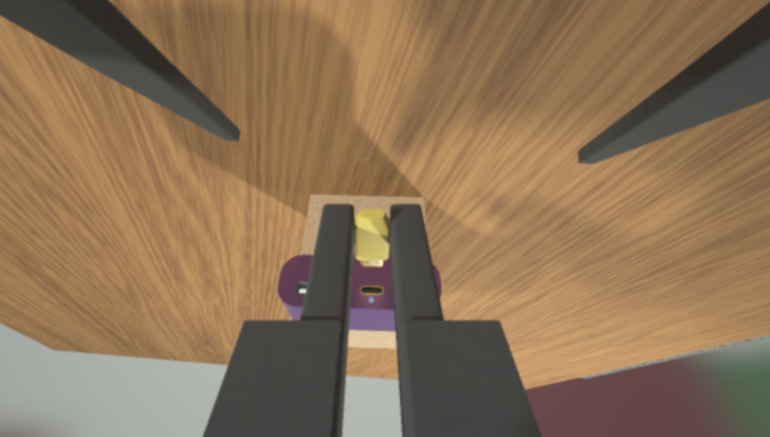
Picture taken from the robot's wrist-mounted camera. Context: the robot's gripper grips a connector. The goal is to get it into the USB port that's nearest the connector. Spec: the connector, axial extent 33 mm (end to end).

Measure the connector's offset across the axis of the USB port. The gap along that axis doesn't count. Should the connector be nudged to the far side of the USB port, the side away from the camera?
No
